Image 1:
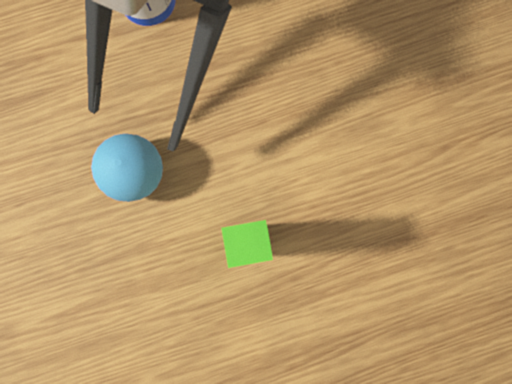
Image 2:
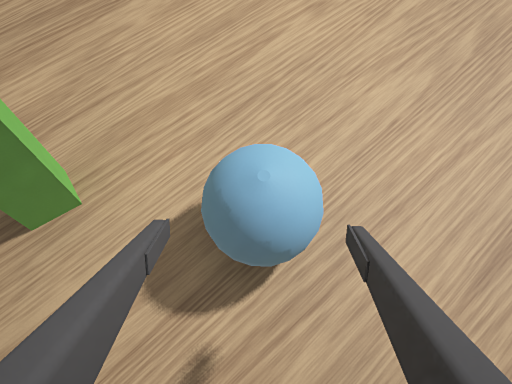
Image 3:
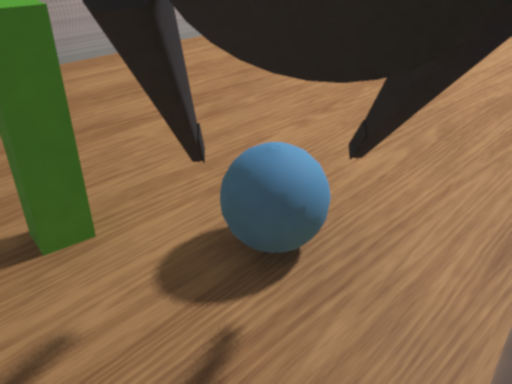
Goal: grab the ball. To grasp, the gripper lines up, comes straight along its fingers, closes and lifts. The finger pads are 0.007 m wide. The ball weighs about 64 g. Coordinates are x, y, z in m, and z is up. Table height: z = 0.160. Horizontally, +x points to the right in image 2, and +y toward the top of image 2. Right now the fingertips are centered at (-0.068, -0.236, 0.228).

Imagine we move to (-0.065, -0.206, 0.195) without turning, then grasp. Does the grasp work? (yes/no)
yes

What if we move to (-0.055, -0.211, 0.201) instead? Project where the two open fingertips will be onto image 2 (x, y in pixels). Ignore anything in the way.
(215, 198) and (355, 202)

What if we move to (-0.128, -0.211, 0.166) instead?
(86, 224) and (204, 228)

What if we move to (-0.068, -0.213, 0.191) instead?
(190, 210) and (323, 214)
